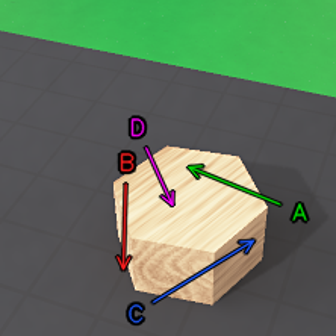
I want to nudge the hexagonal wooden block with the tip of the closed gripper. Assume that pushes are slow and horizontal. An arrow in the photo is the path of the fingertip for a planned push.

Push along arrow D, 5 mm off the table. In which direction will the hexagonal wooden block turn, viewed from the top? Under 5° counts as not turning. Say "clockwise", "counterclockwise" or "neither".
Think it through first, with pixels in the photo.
The push goes from (146, 147) to (172, 204).
In the photo, it goes mostly down.
The center of mass is at (188, 221). Projected to the push's height, it's at (188, 240).
The push's line passes through the center of mass.
Pushing down, through the center of mass, slides it with almost no turn.
Answer: neither
